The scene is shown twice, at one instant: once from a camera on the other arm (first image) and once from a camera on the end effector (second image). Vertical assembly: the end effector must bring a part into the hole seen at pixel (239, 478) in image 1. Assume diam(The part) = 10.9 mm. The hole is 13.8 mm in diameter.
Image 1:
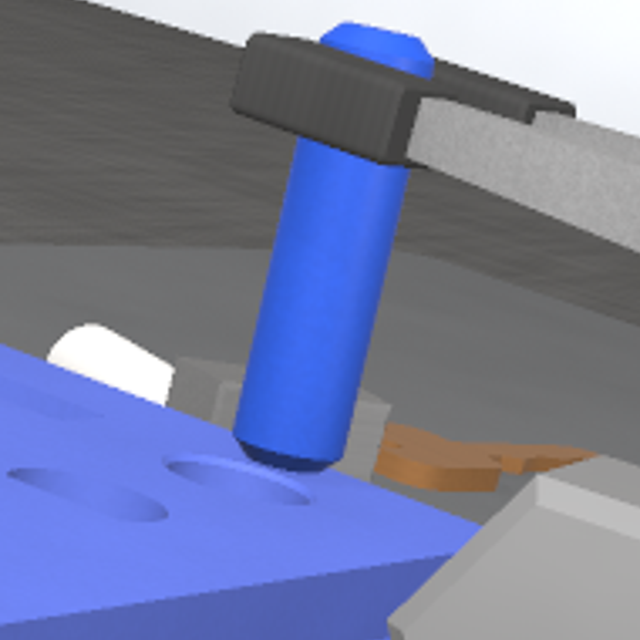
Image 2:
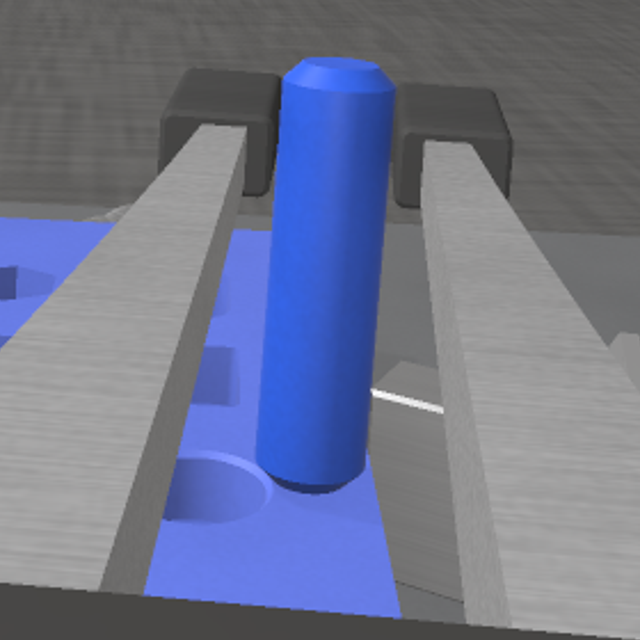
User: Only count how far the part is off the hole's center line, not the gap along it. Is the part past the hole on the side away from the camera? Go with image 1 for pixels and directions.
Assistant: Yes
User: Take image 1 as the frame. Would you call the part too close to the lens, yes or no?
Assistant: No
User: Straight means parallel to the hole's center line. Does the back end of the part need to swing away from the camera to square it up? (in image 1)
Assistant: No
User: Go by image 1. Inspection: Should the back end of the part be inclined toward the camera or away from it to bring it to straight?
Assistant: The back end should be inclined 2° toward the camera.
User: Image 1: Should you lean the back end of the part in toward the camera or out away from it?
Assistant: toward
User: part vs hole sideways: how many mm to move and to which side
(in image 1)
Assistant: 3.6 mm, left
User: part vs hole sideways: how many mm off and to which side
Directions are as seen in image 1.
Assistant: 3.6 mm, right
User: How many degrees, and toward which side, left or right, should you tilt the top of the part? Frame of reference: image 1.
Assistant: 2 degrees, right
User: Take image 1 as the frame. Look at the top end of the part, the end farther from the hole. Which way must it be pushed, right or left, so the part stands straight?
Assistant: Right
